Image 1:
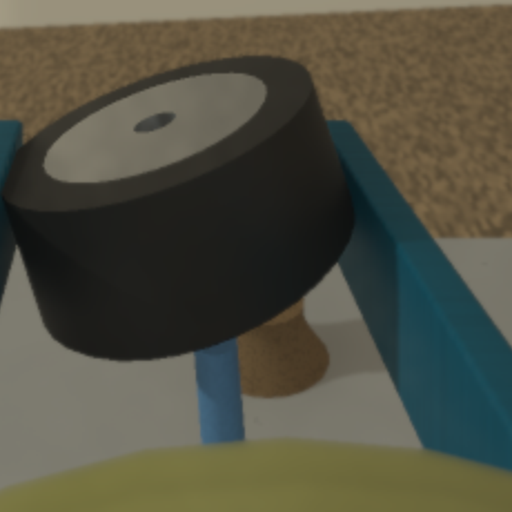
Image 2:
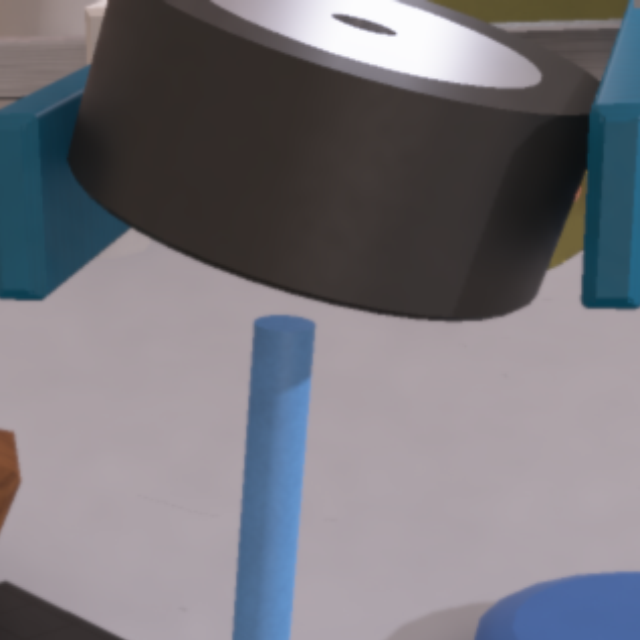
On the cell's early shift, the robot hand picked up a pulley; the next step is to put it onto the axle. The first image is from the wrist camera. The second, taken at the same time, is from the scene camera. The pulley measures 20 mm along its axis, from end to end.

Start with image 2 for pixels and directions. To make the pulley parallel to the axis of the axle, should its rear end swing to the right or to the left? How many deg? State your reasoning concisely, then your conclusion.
Leading end at (299, 222)
20 mm back along its center line: (364, 25)
If it were straight, that would be at (315, 16)
The difference has a component of 48.9 px to the right
At about 10.55 px/mm, that's 48.9 / 10.55 = 4.6 mm
Its rear end leans asin(4.6 / 20) = 13° that way, so its leading end points to the left
Answer: 13 degrees left

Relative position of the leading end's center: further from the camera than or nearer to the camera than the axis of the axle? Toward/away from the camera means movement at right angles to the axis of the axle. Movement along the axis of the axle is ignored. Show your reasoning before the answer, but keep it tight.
Image 2: leading end at (299, 222), axle at (284, 323)
Image 1: leading end at (197, 250), axle at (215, 340)
Let g be the gap along the axis, d the offset away from image 2's camera, and s the offset to the right in image 2
s ≈ 0.7 mm
In image 2 it looks 10.0 mm out along the axis: 0.96 g + 0.27 d = 10.0
In image 1 it looks 11.6 mm out along the axis: 0.85 g - 0.52 d - 0.11 s = 11.6
Solving: g = 11.5 mm, d = -3.7 mm
Answer: Nearer

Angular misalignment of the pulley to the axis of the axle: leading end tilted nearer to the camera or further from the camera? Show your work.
If it were straight, the pulley would be seen about 77° from end-on
It's seen about 75° from end-on
Its rear end leans 77 - 75 = 2° nearer to the camera, so its leading end points further from the camera
Answer: Further
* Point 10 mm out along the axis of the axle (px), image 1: (209, 272)
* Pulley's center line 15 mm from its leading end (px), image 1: (165, 154)
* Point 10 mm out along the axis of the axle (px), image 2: (291, 228)
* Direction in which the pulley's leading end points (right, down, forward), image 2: [-0.23, 0.85, 0.48]
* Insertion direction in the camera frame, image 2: [-0.01, 0.91, 0.41]
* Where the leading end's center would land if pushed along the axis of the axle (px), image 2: (291, 333)
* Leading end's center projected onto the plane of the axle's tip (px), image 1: (203, 326)

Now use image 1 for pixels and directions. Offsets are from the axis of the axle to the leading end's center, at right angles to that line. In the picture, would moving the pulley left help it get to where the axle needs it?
No

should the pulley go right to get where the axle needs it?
yes
